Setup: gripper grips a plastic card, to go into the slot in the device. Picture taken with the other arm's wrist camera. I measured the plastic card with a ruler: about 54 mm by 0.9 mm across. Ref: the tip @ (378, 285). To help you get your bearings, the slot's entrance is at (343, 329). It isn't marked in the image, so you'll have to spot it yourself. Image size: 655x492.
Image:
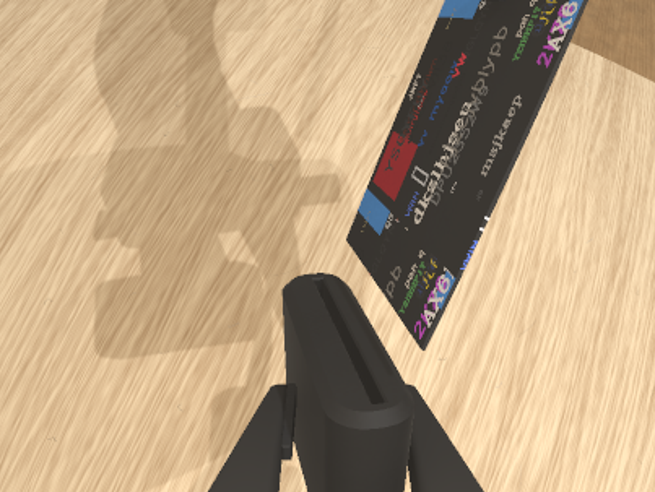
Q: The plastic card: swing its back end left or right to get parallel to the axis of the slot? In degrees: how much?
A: left, 20°
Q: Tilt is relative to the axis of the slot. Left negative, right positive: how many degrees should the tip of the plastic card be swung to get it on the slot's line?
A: 20°
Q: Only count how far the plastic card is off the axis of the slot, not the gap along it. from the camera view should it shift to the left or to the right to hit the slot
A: to the left
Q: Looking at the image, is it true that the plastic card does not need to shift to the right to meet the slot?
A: Yes
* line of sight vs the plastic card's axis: 72°
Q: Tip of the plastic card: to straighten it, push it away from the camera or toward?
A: Away
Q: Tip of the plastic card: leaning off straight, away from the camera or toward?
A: Toward
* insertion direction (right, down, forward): [0.00, 0.81, 0.59]
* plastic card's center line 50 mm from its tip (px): (471, 72)
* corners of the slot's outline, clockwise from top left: (313, 278), (322, 277), (385, 401), (372, 403)
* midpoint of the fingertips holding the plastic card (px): (518, 3)
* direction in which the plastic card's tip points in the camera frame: [-0.35, 0.80, 0.49]
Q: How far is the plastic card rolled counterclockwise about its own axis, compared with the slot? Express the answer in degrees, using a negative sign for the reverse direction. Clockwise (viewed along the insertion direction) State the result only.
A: 1
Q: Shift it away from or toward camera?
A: Toward
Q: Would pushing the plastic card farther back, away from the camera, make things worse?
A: Yes
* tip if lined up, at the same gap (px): (344, 287)
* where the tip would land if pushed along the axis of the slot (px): (376, 327)
